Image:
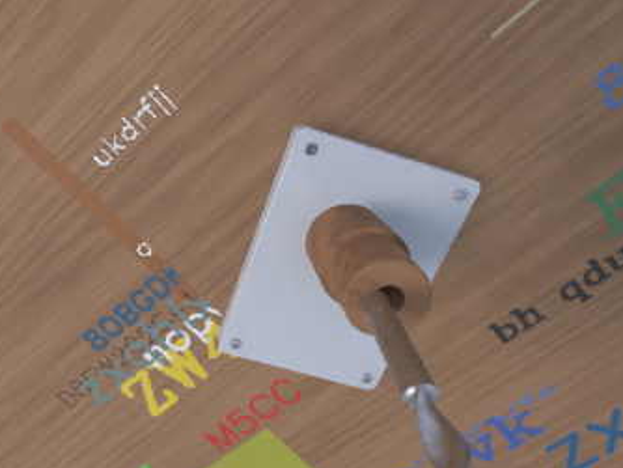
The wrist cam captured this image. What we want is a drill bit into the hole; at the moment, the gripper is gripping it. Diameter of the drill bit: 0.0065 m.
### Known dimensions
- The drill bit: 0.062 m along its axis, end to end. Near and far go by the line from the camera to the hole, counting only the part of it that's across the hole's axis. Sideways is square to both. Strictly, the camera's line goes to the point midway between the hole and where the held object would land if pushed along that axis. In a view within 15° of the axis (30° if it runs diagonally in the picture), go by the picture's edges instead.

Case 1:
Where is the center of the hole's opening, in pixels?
[388, 300]
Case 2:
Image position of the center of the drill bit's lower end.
[372, 299]
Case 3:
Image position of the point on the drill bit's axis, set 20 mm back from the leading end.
[405, 364]
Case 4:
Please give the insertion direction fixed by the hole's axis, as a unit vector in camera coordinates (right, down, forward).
[0.01, -0.32, 0.95]
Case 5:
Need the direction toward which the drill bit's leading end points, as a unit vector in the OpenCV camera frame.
[0.02, -0.45, 0.89]
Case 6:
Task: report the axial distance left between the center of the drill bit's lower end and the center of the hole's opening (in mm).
1
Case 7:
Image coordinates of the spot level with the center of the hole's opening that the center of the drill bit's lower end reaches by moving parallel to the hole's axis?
[370, 296]
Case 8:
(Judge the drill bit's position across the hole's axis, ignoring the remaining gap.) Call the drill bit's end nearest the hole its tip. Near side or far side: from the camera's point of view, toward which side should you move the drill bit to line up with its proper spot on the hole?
Far side
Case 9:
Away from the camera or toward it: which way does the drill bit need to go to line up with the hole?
away
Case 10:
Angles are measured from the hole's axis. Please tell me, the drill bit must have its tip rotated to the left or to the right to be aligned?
To the left.
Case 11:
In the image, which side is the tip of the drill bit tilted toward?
Right
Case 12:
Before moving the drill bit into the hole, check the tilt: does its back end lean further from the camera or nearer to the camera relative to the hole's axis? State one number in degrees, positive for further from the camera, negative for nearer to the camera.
6
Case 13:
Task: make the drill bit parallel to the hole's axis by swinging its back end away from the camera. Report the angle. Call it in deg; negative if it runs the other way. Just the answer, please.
-6
